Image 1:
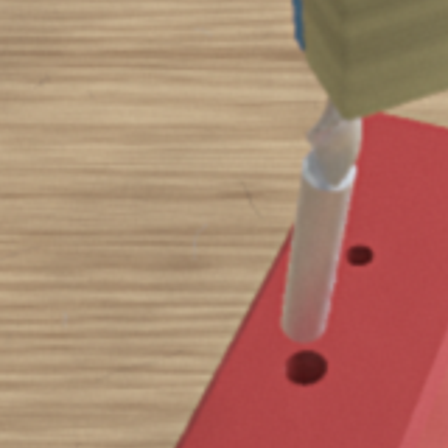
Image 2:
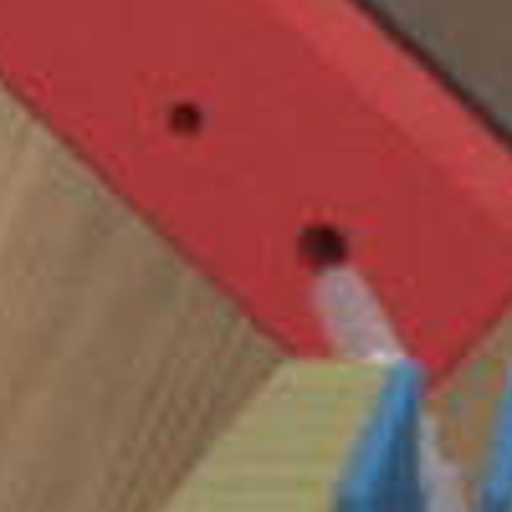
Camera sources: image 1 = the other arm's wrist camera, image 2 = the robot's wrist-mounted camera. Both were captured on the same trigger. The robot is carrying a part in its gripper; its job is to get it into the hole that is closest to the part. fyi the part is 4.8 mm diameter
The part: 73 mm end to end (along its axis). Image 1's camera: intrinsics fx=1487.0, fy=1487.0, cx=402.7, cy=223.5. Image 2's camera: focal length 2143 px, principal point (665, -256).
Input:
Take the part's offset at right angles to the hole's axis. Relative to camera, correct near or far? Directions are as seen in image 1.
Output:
Far
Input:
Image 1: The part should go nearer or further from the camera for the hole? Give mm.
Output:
Further, 3.7 mm.
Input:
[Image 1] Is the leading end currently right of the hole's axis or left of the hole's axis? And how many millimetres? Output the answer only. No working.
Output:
right, 0.2 mm
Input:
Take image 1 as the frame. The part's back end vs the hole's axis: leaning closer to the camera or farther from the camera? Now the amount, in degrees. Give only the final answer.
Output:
closer, 14 degrees
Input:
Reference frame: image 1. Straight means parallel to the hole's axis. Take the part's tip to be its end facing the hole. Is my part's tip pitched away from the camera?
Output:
Yes.
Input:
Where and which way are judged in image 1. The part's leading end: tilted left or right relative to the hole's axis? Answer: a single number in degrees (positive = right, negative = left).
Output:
-6
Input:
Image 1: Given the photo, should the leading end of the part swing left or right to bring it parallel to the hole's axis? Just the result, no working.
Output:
right
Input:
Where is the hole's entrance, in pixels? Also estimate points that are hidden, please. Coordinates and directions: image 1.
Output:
(305, 367)
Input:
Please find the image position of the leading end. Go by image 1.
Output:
(303, 324)
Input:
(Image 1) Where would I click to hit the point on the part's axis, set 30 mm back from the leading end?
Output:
(326, 180)
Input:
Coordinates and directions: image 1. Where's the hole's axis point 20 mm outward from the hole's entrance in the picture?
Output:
(295, 253)
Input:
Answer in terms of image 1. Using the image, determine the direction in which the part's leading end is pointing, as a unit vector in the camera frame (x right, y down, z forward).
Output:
[-0.13, 0.49, 0.86]
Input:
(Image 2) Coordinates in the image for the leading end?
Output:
(338, 292)
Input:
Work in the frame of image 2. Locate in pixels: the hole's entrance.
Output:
(321, 249)
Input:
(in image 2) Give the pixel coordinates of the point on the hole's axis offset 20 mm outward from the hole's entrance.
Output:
(284, 303)
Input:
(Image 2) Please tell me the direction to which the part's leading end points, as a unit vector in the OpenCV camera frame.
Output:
[-0.26, 0.03, 0.97]
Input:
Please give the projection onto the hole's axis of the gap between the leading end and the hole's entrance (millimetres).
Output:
12.4 mm
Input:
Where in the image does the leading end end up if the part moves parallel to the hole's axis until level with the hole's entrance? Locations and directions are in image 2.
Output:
(357, 260)
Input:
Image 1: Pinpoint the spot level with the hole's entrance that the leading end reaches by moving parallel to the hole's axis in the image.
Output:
(309, 393)
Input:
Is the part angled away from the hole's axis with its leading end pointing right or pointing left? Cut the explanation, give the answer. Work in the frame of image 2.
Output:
left
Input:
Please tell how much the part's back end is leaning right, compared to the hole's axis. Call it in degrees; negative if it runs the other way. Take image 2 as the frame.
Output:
15
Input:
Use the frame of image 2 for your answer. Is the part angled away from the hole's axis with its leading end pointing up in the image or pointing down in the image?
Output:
down
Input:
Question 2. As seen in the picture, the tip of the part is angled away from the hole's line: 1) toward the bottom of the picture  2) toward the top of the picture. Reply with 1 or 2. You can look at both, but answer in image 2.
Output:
1
